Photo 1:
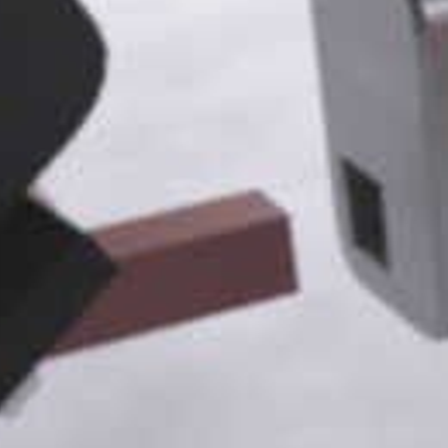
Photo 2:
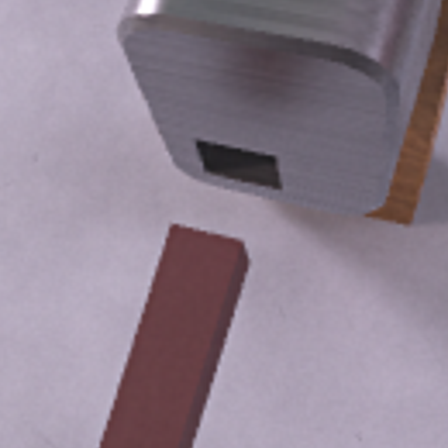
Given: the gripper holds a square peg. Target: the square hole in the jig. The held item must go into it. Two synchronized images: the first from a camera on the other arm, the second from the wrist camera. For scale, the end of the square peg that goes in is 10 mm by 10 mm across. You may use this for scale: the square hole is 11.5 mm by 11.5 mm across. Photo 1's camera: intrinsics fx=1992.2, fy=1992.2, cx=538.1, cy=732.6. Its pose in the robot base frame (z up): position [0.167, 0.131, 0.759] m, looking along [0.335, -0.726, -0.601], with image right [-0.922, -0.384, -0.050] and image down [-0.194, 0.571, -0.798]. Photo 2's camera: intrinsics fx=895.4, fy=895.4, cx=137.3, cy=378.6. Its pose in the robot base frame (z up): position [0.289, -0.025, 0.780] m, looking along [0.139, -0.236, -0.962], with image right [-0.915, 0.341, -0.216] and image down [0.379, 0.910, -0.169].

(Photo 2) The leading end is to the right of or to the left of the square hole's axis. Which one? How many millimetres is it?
0.2 mm left
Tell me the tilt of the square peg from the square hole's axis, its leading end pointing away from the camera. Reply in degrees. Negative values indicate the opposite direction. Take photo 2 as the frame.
0
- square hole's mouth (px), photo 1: (365, 216)
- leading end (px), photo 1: (279, 240)
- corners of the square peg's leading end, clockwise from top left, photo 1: (257, 187), (290, 214), (300, 292), (268, 264)
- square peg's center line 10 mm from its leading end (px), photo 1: (202, 259)
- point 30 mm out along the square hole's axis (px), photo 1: (136, 274)
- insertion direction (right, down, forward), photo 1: [0.87, -0.33, 0.36]
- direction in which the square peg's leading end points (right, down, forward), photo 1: [0.87, -0.33, 0.36]
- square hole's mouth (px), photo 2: (237, 165)
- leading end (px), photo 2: (211, 243)
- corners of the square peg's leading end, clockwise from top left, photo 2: (171, 223), (242, 240), (250, 262), (183, 246)
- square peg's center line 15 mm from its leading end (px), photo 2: (179, 345)
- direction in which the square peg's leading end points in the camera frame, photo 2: [0.30, -0.95, 0.10]
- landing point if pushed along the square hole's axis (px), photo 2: (236, 166)
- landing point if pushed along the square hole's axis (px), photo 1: (364, 218)
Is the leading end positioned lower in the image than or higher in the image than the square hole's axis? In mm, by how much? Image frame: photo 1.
0.2 mm lower
